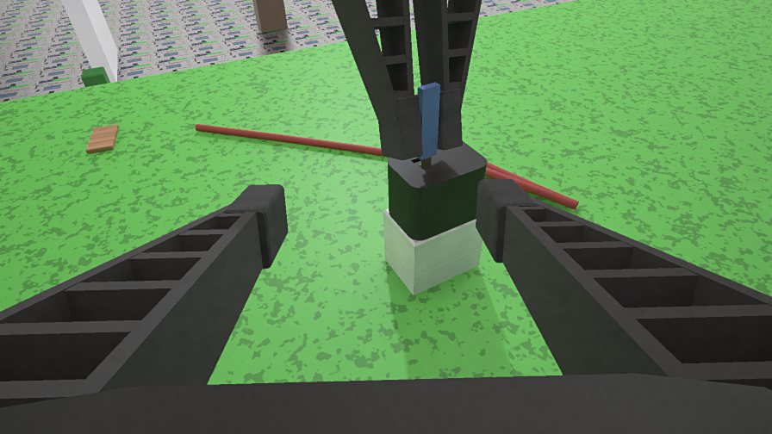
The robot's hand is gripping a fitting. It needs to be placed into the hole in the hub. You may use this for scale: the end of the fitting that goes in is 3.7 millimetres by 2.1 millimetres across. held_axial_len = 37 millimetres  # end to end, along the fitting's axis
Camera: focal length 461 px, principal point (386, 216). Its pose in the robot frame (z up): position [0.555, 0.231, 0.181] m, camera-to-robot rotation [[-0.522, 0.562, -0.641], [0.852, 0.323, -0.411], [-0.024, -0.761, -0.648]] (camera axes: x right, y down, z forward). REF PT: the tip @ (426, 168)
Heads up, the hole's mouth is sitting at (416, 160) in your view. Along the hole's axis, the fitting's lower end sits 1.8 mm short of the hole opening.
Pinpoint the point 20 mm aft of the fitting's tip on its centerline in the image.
(427, 125)
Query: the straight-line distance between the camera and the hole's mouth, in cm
20.8 cm
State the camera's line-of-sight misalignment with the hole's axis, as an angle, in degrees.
57
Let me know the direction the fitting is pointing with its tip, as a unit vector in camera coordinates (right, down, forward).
[0.02, 0.79, 0.61]
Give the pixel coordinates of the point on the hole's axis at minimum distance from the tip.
(416, 157)
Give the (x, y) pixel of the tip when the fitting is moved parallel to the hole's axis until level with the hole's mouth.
(425, 171)
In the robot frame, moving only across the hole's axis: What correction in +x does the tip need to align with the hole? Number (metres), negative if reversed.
-0.0055
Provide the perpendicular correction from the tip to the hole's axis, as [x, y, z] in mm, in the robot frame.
[-5.5, -7.7, 0.0]
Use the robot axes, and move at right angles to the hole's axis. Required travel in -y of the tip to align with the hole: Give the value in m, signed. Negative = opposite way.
0.0077
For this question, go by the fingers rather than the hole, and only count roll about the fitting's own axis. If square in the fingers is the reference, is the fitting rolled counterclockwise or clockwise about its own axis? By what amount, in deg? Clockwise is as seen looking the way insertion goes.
Hard to tell from this view: probably between 10° clockwise and 41° counterclockwise. A closer look or another angle would help.
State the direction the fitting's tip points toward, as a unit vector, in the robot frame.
[0.05, 0.03, -1.00]
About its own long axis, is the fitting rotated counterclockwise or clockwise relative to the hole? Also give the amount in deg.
Hard to tell from this view: probably between 12° clockwise and 39° counterclockwise. A closer look or another angle would help.
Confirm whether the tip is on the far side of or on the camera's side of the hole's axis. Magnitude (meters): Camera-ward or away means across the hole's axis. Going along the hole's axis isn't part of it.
0.0084 m to the camera's side
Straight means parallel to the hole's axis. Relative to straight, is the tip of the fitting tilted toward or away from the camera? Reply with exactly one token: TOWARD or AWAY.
TOWARD
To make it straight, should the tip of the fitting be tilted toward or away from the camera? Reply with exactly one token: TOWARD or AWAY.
AWAY
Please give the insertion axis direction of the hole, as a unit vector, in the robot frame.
[0.00, 0.00, -1.00]
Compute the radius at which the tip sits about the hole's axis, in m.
0.0095
